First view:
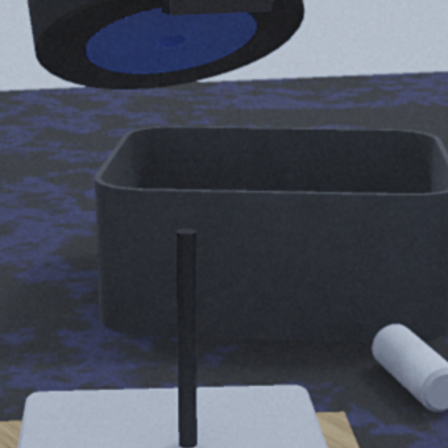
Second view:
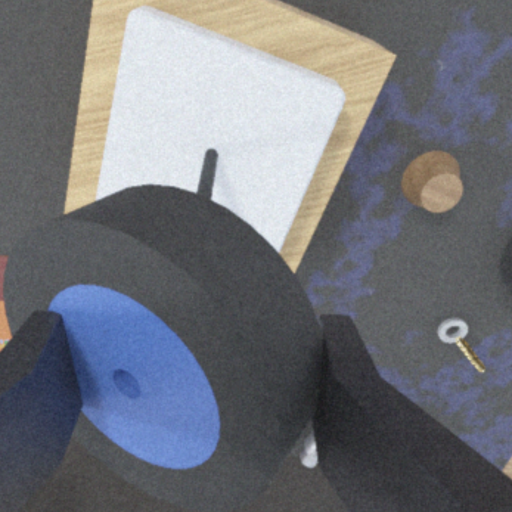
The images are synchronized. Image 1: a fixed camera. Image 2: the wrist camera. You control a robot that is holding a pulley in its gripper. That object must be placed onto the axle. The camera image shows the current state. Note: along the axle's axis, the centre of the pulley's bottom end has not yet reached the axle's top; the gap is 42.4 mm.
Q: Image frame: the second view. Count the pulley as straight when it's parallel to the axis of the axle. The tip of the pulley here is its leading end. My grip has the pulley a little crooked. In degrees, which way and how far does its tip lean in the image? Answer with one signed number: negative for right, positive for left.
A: -29°
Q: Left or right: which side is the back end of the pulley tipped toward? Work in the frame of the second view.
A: Left
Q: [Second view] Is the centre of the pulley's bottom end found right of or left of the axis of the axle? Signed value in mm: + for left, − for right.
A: -1.9
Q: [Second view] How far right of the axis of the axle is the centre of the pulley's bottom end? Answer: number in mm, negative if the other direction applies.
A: 1.9
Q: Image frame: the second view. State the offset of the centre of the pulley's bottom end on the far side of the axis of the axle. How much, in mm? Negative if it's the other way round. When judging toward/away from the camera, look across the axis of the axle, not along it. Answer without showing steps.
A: 3.3
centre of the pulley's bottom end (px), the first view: [171, 41]
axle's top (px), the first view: [186, 231]
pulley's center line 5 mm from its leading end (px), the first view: [167, 18]
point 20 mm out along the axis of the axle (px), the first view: [185, 143]
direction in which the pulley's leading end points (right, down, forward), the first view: [0.16, 0.98, -0.11]
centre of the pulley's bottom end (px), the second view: [189, 330]
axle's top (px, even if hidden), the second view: [199, 220]
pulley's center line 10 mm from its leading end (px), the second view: [157, 357]
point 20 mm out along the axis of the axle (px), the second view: [192, 258]
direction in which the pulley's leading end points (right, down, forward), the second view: [0.49, -0.49, 0.72]
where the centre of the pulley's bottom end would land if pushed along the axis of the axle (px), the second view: [204, 233]
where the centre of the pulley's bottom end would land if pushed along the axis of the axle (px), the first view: [173, 234]
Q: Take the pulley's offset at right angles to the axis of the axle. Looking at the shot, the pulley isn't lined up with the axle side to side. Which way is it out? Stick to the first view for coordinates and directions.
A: Left
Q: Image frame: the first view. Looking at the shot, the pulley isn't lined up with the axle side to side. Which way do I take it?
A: Right
